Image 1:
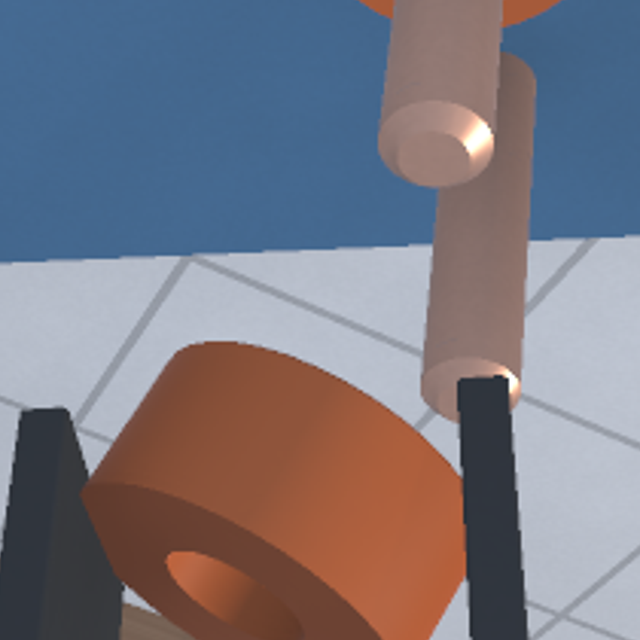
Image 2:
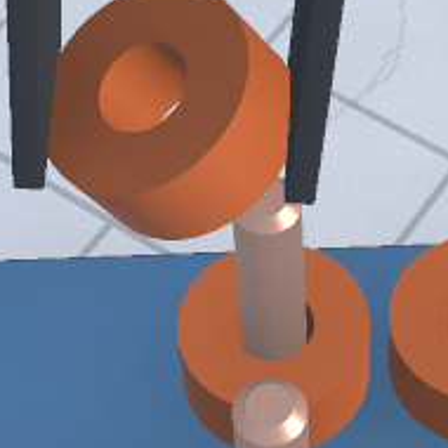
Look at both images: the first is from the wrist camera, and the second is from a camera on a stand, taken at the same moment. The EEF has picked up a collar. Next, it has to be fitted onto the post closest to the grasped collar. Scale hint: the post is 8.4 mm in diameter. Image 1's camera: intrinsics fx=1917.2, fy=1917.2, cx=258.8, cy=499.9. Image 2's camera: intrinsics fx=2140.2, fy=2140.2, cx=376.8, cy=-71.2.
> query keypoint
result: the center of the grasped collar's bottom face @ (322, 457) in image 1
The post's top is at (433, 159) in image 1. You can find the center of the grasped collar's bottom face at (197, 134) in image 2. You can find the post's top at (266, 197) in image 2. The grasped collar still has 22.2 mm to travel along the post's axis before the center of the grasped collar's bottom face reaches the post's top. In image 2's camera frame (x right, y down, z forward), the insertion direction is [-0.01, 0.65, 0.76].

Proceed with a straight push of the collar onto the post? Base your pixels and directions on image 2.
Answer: Not yet. Tilt the collar's rear end 25 degrees right and 5 degrees away from the camera, pivoting on its leading end. Move the collar 7.2 mm right and 5.9 mm away from the camera. Then push it straight on.
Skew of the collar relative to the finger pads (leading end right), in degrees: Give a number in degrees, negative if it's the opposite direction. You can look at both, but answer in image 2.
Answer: +30
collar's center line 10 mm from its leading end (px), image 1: (250, 574)
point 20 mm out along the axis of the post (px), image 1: (414, 368)
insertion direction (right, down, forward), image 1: [0.12, -0.79, 0.60]
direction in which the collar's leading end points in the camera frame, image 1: [0.50, -0.79, 0.37]
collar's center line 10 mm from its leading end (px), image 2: (152, 94)
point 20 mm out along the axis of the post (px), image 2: (260, 97)
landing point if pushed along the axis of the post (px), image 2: (208, 245)
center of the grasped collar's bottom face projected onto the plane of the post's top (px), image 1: (352, 227)
